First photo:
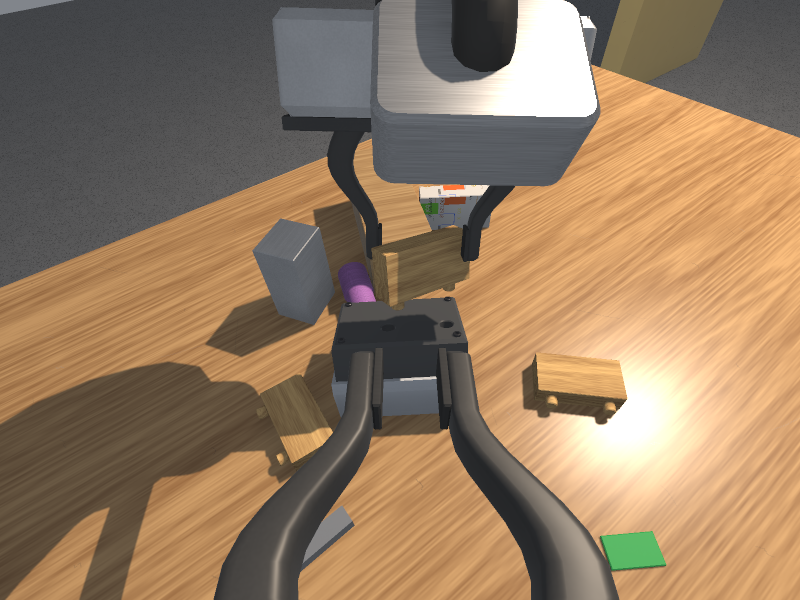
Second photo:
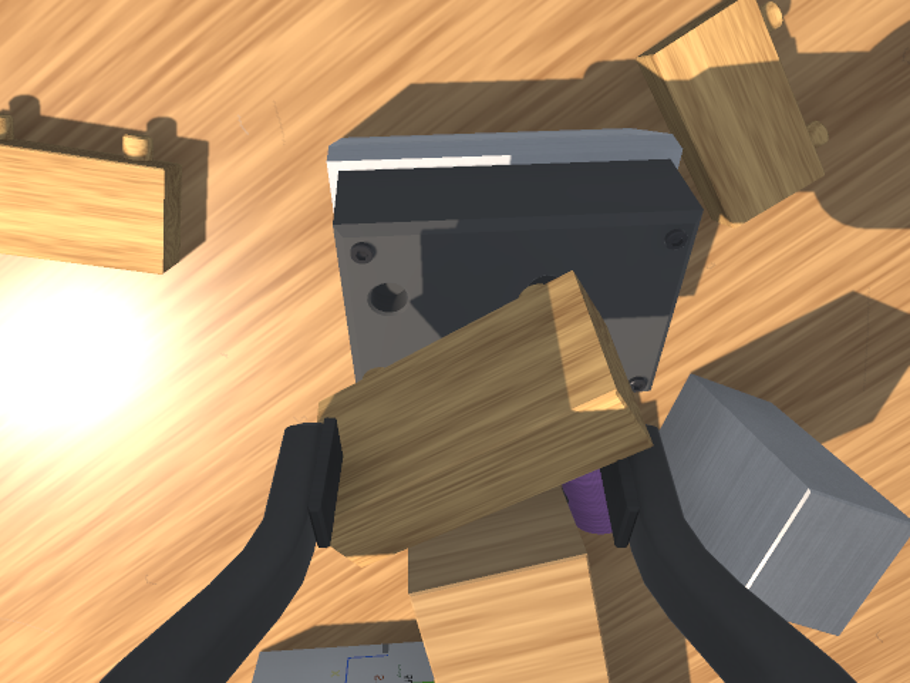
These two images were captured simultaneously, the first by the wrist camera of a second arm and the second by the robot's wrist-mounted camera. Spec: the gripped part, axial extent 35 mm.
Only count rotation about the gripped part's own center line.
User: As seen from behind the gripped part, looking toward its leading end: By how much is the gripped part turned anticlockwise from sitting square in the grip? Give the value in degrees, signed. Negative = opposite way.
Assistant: 32
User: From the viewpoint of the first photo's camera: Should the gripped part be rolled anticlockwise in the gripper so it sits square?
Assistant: no
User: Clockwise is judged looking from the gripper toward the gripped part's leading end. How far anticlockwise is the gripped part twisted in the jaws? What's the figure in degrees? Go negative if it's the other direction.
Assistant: 32
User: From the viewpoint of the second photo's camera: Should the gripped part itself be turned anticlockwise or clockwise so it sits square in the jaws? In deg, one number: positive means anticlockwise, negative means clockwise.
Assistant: -32
